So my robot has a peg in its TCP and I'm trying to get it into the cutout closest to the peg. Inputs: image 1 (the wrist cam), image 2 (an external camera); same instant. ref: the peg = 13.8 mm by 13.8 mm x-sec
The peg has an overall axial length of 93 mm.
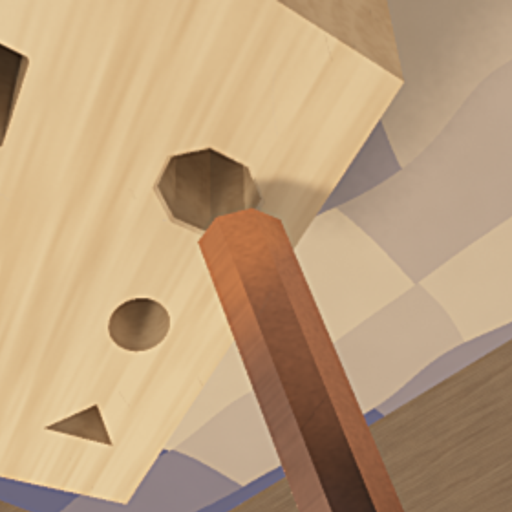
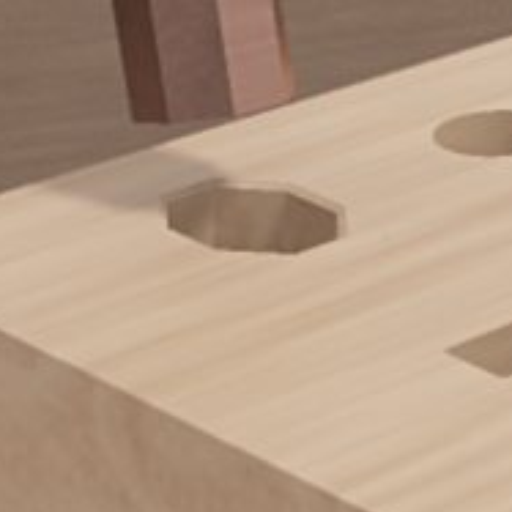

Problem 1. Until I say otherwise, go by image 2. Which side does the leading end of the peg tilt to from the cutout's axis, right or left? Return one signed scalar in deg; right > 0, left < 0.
13
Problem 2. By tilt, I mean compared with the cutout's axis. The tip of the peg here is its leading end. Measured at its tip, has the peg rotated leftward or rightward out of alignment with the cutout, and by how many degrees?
Rightward, 13°
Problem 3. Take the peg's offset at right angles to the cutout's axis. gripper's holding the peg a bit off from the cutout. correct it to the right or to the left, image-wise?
to the right
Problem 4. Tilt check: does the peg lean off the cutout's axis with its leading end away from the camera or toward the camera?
toward
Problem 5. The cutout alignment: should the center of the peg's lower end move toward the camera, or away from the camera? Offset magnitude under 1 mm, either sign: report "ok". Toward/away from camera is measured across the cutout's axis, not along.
toward
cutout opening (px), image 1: (209, 195)
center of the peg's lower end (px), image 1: (243, 242)
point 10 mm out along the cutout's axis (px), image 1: (209, 234)
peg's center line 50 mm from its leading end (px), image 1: (345, 499)
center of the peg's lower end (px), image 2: (213, 106)
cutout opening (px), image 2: (253, 215)
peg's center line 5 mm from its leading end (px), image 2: (204, 49)
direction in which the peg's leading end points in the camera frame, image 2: [0.14, 0.92, 0.36]
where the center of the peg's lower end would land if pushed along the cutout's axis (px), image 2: (208, 194)
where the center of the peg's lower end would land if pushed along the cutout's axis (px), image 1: (242, 211)
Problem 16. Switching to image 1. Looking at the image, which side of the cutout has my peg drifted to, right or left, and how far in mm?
Right, 5.2 mm
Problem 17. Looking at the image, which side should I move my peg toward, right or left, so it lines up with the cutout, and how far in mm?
Left, 5.2 mm
